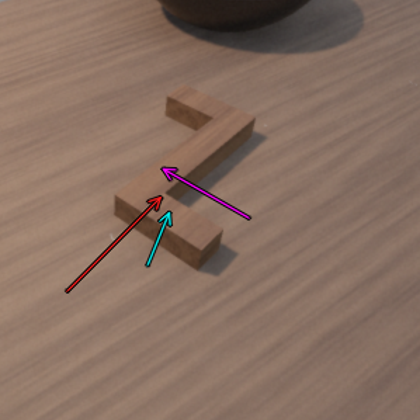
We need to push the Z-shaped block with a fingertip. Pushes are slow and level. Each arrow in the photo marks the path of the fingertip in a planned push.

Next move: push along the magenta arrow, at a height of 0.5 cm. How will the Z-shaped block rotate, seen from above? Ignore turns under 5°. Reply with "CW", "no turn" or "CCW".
CW
